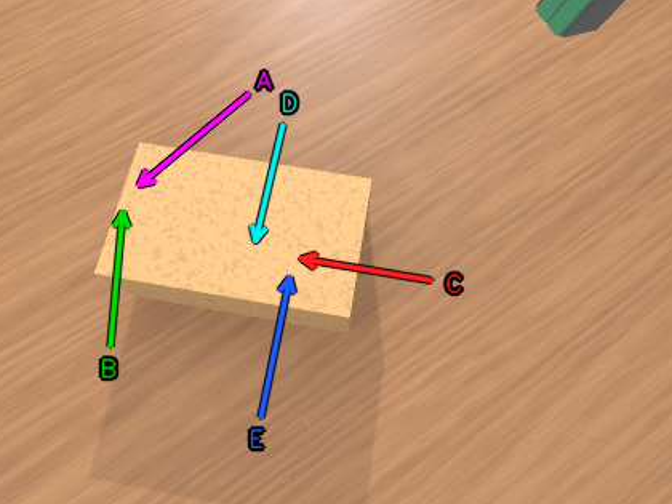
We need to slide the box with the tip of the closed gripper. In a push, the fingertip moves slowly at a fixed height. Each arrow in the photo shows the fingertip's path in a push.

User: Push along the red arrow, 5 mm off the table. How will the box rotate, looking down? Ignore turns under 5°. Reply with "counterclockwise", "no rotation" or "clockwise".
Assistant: no rotation
